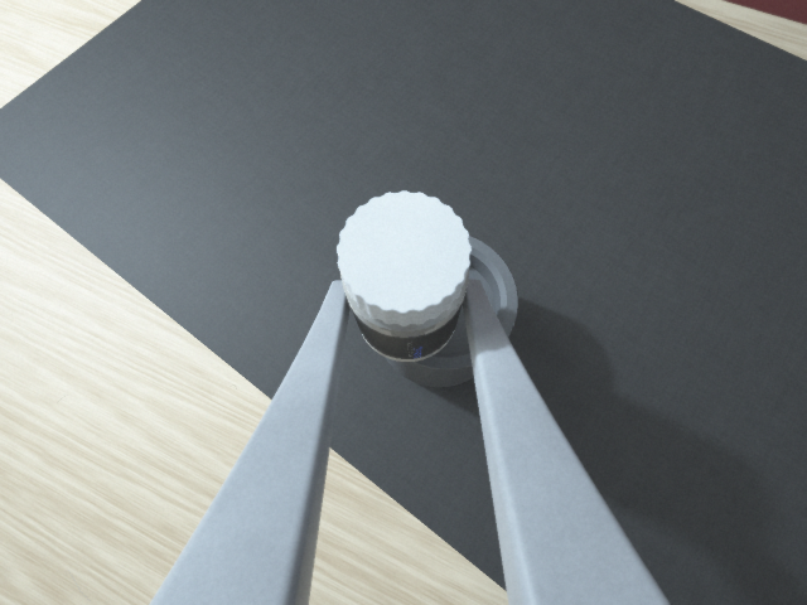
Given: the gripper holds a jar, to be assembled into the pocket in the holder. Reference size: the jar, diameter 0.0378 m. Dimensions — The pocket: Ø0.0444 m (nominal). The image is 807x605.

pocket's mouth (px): (444, 296)
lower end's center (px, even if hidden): (407, 314)
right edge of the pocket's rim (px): (501, 302)
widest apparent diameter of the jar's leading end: 89 px
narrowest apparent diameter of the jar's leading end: 84 px
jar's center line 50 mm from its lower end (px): (404, 257)
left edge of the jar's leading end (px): (363, 309)
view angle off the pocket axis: 21 degrees
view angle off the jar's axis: 18 degrees
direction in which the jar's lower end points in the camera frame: [0.03, 0.34, 0.94]
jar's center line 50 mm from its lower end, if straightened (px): (407, 257)
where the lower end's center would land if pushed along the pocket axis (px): (407, 314)
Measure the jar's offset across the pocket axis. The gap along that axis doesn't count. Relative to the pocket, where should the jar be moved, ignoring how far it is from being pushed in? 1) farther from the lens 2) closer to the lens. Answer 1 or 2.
1
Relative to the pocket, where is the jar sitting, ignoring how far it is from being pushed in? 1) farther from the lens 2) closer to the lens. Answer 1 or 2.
2
